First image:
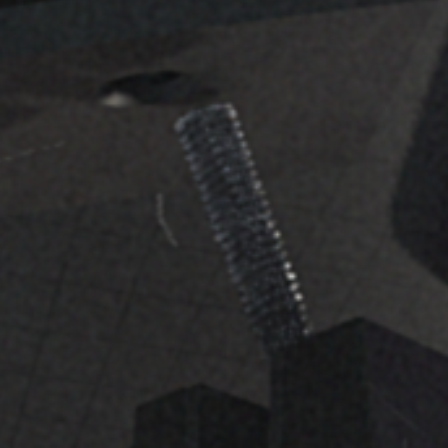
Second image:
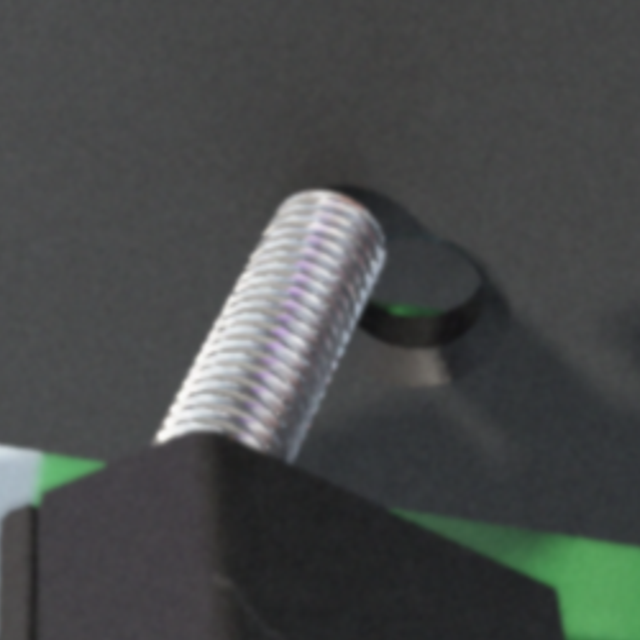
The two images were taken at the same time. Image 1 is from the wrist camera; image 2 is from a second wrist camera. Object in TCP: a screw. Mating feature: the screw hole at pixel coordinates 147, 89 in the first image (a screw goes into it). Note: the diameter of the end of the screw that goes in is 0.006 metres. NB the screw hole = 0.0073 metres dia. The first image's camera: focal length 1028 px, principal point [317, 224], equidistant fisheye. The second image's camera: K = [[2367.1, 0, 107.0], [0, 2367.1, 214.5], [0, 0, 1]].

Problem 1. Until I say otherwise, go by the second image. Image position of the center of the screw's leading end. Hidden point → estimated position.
[329, 236]
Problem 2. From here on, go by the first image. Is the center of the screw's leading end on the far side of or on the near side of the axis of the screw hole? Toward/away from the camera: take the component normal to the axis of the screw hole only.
far side
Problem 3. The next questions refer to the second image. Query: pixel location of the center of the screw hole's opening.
[411, 311]
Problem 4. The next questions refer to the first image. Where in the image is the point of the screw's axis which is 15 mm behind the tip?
[255, 260]
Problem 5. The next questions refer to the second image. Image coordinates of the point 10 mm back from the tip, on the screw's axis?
[269, 358]
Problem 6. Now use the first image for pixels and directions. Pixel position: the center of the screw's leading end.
[203, 114]
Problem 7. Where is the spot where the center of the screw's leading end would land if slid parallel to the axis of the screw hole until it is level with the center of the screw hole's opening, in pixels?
[200, 97]
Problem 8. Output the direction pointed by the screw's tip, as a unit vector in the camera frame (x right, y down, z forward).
[-0.35, -0.93, 0.14]
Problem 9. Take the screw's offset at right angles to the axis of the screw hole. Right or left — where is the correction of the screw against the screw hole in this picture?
Left
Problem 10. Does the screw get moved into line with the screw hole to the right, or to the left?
left
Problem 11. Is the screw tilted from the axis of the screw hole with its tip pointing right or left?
left
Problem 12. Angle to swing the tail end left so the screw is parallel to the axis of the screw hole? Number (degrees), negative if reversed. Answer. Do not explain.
11
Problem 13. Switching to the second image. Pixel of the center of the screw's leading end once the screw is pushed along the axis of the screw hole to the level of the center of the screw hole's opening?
[332, 217]
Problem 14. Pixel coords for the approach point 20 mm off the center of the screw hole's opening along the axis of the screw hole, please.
[387, 590]
